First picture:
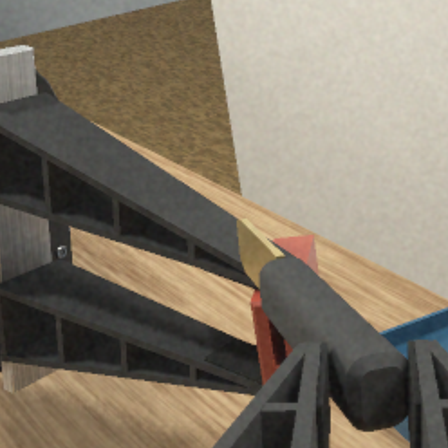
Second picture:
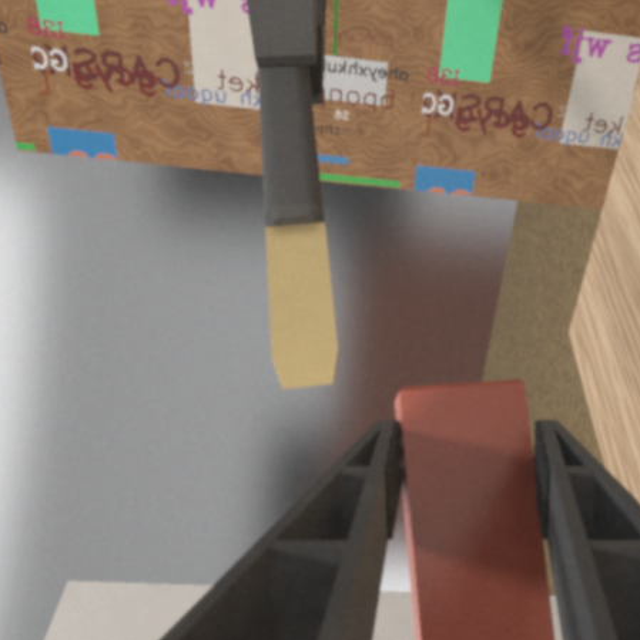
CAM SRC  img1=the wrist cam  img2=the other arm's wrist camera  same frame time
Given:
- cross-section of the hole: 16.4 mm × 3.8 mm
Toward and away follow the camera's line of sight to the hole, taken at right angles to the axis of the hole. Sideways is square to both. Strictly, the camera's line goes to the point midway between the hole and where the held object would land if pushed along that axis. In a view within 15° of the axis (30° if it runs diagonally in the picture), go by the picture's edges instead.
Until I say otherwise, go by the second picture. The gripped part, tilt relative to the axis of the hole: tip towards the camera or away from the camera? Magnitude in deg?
Towards, 21°

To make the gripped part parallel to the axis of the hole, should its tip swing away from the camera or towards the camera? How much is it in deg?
Away, 21°

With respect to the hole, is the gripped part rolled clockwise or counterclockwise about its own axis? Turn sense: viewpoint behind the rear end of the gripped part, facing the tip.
Clockwise

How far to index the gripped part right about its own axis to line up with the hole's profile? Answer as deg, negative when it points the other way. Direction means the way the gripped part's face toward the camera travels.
3

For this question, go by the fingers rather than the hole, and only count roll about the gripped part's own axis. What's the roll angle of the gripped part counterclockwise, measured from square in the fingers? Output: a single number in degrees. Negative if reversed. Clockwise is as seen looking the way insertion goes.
2

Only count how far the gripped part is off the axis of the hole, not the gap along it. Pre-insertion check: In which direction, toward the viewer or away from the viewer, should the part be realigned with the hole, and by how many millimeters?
Away from the viewer, 8.2 mm

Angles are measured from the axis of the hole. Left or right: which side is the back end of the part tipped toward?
Left
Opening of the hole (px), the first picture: [277, 340]
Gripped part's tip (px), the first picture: [239, 238]
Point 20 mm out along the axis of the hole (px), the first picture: [269, 370]
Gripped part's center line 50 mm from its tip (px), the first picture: [286, 290]
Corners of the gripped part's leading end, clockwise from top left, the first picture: [236, 219], [239, 219], [243, 257], [240, 258]
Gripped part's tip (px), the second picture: [307, 385]
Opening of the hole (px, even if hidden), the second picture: [448, 387]
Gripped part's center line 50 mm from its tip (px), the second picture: [294, 216]
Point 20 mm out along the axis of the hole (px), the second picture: [439, 305]
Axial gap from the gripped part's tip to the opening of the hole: 1.8 mm
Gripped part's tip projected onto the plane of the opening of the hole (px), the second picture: [308, 393]
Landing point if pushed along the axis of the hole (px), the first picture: [240, 236]

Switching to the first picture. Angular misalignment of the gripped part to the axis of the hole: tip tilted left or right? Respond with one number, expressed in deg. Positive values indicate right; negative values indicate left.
-18

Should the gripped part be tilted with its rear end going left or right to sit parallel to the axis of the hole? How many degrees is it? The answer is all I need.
Left, 18°
